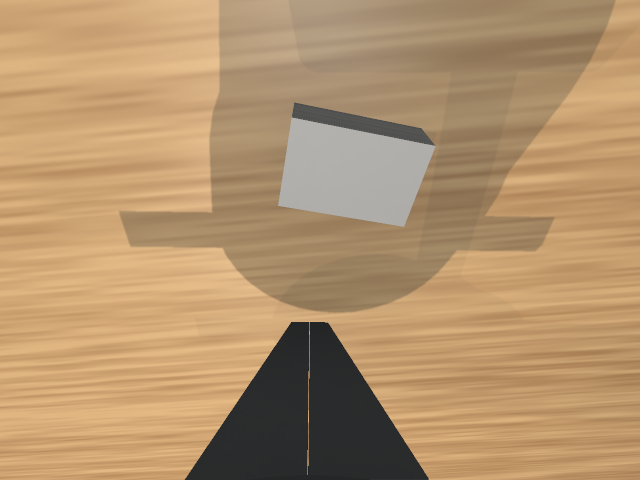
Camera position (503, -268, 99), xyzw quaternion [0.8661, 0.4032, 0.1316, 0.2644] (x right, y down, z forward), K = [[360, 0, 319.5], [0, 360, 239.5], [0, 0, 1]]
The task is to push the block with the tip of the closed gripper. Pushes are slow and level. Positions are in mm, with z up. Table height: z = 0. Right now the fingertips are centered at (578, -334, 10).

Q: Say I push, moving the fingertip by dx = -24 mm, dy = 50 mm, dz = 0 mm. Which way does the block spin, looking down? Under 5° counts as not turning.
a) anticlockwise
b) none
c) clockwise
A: a
